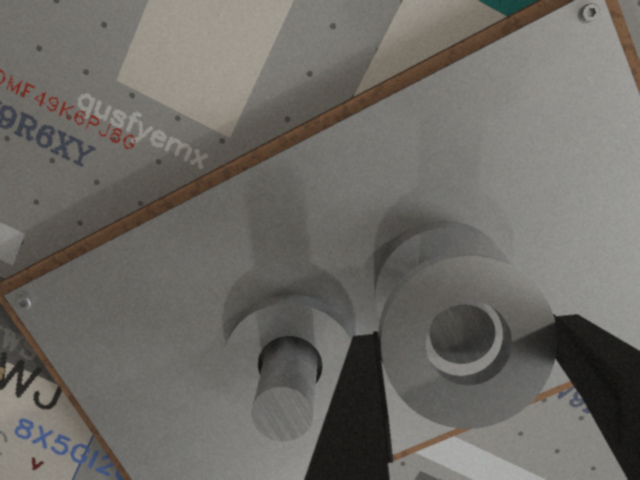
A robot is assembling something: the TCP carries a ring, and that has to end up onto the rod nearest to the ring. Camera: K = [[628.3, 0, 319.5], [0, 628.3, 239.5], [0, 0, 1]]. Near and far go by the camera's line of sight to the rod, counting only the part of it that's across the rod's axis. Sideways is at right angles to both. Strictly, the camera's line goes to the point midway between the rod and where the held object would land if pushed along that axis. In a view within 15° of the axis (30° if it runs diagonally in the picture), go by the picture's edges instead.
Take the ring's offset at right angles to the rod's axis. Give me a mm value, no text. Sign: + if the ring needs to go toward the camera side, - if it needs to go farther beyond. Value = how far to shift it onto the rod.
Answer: -2.4

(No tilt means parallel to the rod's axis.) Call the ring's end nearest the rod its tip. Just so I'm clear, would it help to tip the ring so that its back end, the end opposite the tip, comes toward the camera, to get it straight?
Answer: No

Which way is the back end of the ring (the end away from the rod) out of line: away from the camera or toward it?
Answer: Toward it

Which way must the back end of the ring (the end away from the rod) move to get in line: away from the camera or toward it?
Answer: Away from the camera

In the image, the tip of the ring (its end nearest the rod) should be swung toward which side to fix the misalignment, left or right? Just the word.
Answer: right
